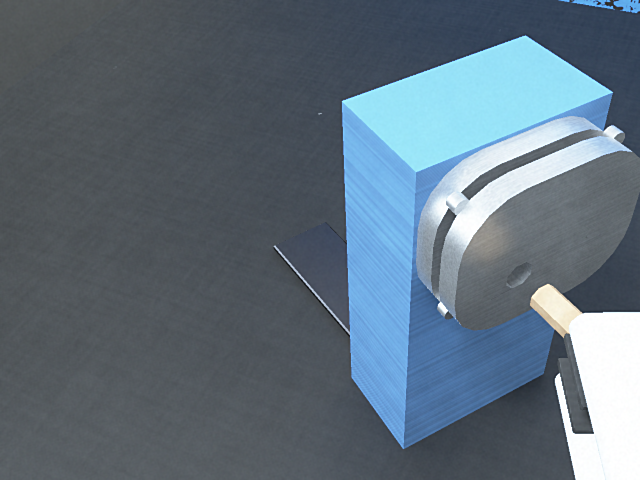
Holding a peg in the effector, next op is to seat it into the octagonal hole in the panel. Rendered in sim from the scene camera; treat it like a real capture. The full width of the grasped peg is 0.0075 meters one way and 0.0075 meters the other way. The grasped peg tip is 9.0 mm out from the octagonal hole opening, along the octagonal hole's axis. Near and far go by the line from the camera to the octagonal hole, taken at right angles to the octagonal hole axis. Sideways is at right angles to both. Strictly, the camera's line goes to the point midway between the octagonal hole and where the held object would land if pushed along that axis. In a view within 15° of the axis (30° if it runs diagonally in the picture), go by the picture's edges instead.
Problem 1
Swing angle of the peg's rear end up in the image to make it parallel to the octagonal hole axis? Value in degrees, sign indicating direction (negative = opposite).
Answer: 0

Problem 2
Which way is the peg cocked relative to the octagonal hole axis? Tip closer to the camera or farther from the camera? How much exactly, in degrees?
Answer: 0 deg

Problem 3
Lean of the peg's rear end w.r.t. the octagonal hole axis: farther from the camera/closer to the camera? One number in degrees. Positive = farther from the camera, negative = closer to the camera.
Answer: 0
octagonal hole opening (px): (519, 275)
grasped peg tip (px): (541, 295)
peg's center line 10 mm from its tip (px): (567, 319)
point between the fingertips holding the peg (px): (603, 347)
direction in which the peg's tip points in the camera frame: [-0.49, -0.58, 0.65]
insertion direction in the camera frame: [-0.48, -0.59, 0.65]
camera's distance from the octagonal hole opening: 22.5 cm
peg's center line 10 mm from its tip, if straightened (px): (566, 319)
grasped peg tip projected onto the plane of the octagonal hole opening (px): (519, 274)
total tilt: 0 deg
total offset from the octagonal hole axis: 0 mm
